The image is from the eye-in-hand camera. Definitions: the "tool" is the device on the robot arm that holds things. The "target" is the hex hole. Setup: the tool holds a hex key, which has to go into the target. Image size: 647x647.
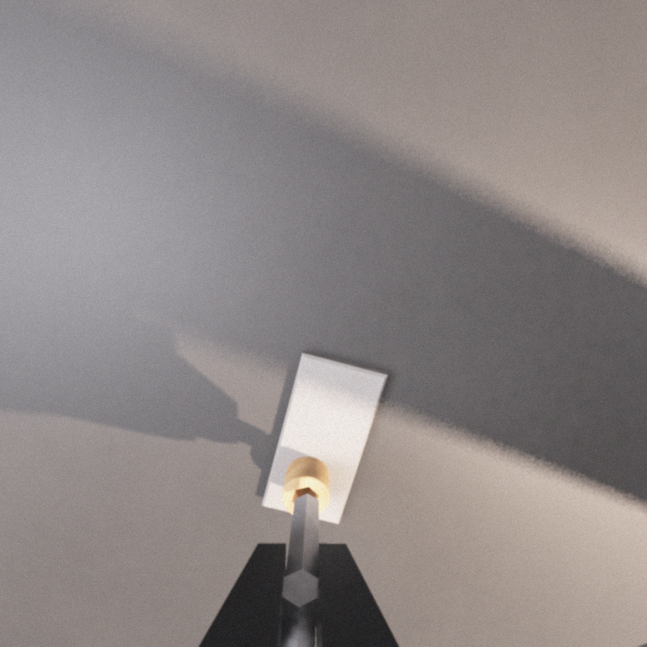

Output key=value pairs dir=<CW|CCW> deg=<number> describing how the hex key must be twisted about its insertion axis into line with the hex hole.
dir=CW deg=12
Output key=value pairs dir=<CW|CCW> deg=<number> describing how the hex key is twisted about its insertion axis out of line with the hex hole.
dir=CCW deg=12
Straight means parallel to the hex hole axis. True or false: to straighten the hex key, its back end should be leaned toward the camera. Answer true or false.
false
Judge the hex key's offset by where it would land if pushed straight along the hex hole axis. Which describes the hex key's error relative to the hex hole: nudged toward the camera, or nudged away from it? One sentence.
It's nudged toward the camera.
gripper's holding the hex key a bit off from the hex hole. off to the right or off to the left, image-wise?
to the right
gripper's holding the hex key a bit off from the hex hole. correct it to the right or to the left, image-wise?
to the left
